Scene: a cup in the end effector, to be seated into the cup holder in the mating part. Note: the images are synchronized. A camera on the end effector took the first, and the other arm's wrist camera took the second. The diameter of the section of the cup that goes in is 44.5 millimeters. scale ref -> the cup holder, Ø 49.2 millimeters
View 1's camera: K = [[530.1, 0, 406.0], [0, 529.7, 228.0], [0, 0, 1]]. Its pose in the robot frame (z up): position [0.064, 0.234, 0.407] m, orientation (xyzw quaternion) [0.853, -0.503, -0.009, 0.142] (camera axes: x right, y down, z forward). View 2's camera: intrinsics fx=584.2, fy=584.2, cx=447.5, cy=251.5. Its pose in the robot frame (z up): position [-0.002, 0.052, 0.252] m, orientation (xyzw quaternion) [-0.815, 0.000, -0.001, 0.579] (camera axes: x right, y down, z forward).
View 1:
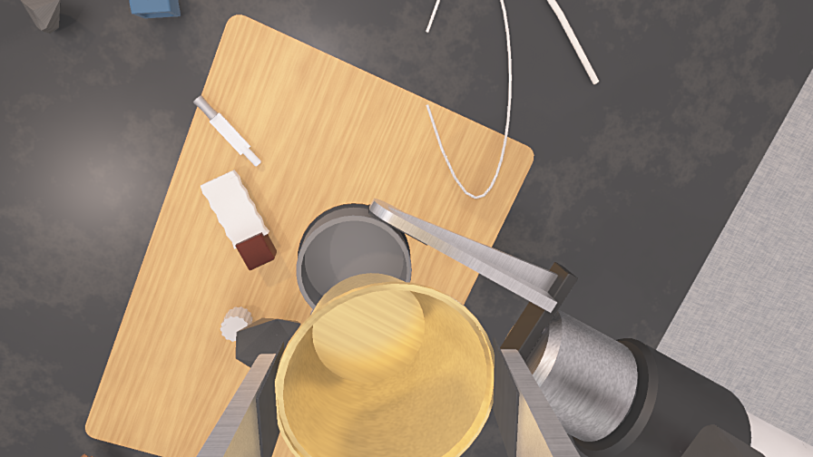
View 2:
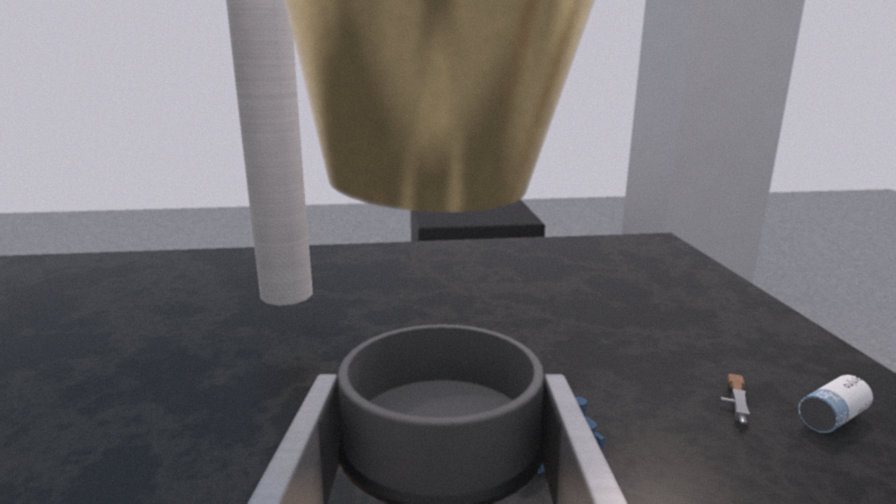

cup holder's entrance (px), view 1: (354, 272)
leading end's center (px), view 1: (369, 329)
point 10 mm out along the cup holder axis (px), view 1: (354, 279)
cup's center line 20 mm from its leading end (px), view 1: (377, 353)
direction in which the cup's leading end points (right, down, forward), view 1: [-0.20, -0.22, 0.96]
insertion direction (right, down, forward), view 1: [-0.09, -0.23, 0.97]
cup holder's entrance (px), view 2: (441, 365)
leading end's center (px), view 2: (428, 181)
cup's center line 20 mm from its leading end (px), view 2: (433, 90)
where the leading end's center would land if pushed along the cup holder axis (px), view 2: (430, 380)
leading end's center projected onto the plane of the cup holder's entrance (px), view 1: (366, 284)
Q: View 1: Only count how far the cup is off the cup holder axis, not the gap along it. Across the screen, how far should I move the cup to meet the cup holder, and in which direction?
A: 5.5 mm to the left
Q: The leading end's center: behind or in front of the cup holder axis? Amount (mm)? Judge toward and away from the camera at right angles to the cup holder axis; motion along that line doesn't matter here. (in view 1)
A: behind, 6.2 mm
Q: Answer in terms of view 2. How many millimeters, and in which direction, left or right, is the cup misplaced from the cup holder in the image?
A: 2.8 mm, left
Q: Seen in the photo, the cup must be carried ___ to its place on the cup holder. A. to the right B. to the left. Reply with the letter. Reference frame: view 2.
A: A
